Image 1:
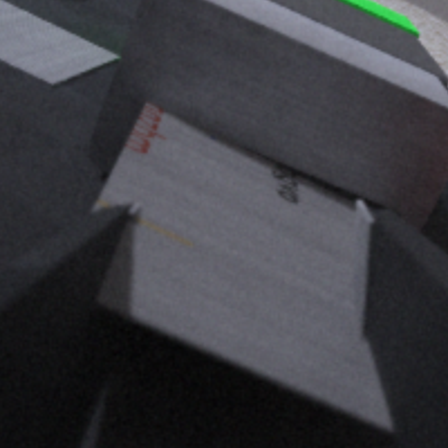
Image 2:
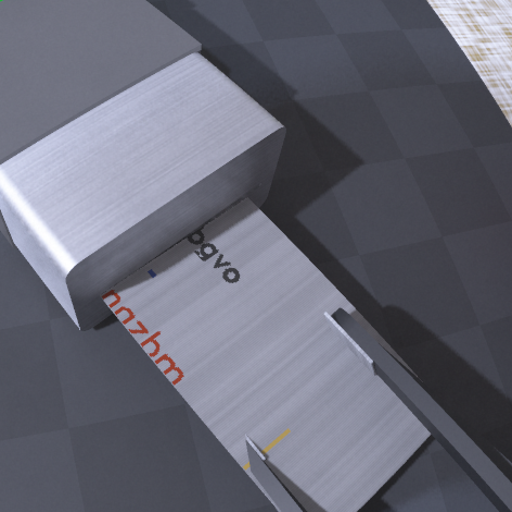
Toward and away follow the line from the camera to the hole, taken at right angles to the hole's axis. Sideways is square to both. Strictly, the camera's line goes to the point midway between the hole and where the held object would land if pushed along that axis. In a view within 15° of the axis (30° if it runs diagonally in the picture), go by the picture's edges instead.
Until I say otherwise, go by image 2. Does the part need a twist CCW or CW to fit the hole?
It needs a 4° twist CCW.
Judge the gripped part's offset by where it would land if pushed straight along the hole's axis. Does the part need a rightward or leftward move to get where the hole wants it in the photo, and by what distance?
Rightward, 5 mm
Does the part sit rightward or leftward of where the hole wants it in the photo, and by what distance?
Leftward, 5 mm
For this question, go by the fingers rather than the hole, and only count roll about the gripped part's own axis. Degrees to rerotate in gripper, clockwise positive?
-25°
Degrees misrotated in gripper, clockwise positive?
+25°
